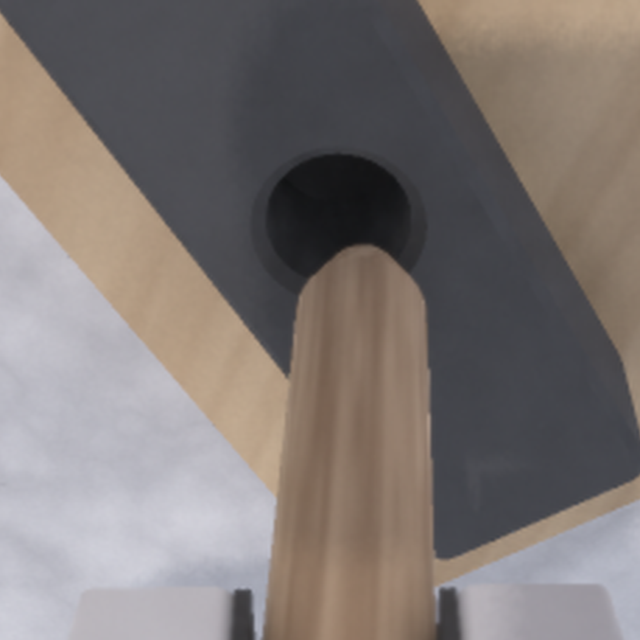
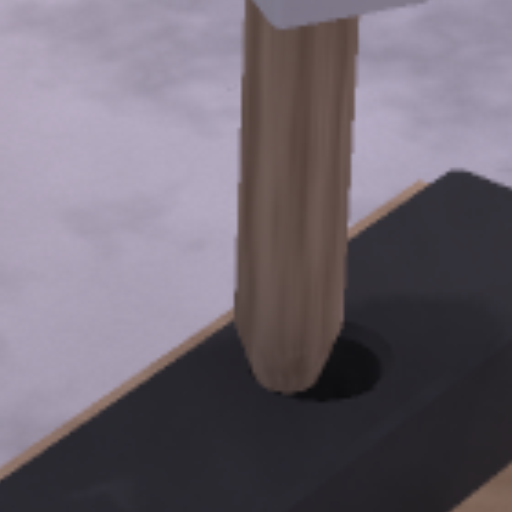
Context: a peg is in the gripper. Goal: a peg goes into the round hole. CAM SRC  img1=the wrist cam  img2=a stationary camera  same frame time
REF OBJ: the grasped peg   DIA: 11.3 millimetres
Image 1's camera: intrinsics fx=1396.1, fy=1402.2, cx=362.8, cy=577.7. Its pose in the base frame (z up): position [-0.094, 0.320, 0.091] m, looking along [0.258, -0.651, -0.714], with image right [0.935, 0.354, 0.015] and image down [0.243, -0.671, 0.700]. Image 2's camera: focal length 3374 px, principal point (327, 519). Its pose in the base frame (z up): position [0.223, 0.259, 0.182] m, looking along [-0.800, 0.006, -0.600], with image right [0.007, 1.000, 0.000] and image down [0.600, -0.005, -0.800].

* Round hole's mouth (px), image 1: (338, 229)
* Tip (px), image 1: (363, 277)
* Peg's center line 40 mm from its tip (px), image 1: (352, 566)
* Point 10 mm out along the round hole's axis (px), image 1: (339, 292)
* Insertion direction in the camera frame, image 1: [-0.02, -0.70, 0.71]
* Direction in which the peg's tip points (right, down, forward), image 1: [0.02, -0.66, 0.76]
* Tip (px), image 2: (286, 376)
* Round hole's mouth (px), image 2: (320, 359)
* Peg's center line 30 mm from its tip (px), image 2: (297, 119)
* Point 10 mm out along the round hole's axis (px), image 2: (320, 279)
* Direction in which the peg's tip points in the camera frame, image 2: [-0.04, 0.83, 0.56]
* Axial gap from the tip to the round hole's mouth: 0.04 cm
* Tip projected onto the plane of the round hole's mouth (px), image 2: (286, 379)
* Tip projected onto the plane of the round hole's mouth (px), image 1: (362, 275)

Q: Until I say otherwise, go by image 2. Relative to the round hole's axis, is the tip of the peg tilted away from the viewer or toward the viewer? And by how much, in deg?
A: Toward, 3 degrees

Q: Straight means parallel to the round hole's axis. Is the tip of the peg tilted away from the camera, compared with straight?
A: No

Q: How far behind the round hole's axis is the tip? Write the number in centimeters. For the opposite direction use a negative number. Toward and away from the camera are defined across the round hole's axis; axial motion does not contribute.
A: -0.37
